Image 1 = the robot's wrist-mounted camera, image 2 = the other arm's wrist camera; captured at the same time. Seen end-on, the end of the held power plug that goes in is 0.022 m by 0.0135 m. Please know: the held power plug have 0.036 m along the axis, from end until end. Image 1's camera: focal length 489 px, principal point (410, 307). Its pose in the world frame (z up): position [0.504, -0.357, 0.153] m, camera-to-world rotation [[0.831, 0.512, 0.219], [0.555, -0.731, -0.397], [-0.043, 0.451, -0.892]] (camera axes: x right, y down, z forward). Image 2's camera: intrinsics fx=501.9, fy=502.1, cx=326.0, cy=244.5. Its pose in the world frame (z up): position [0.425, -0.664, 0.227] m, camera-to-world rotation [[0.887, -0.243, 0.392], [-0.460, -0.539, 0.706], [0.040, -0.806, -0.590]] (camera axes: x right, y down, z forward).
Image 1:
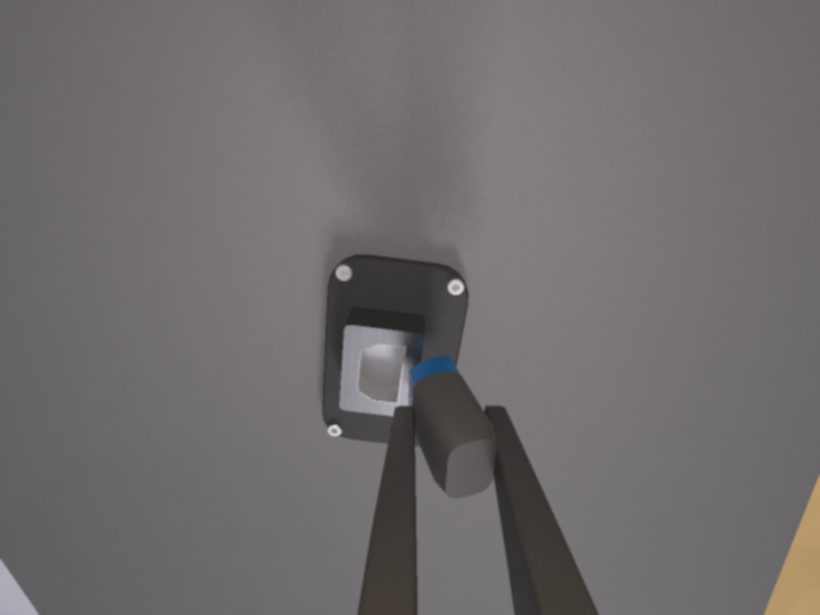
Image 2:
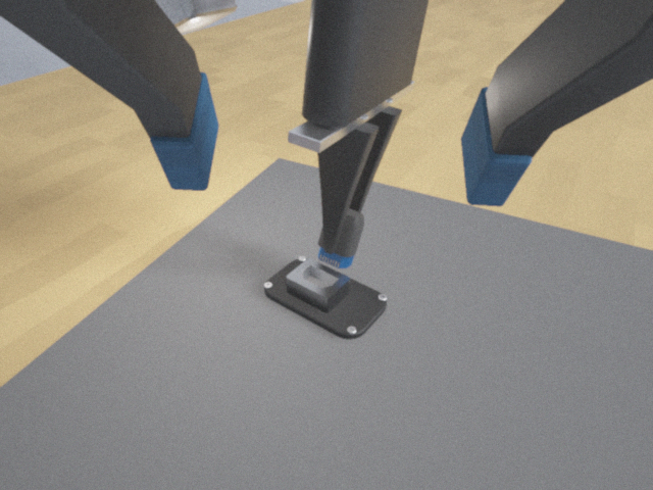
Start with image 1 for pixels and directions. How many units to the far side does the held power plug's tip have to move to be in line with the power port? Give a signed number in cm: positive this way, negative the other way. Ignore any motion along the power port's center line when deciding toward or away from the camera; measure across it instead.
-0.1
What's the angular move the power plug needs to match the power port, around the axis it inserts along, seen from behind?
6.6 degrees clockwise
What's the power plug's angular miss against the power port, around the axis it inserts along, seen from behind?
6.6 degrees counterclockwise
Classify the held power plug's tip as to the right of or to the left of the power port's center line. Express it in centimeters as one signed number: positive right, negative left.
+1.6
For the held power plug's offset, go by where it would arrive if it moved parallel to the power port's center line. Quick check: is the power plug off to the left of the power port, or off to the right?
It's off to the right.
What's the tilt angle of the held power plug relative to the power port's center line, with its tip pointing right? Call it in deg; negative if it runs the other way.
-19.5
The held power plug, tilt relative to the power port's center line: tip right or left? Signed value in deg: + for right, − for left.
-19.5
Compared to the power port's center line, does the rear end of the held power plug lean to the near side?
no
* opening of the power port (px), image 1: (380, 373)
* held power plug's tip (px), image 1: (427, 385)
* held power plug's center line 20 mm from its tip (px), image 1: (449, 427)
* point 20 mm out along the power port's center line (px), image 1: (373, 412)
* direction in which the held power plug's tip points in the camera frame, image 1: [-0.29, -0.49, 0.82]
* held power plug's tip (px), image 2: (332, 261)
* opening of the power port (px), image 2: (318, 277)
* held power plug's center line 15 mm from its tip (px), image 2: (338, 241)
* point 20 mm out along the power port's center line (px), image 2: (319, 252)
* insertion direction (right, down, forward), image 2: [-0.04, 0.81, 0.59]
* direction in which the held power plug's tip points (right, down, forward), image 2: [-0.25, 0.90, 0.34]
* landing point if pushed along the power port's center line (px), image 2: (332, 265)
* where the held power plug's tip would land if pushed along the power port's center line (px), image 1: (427, 380)
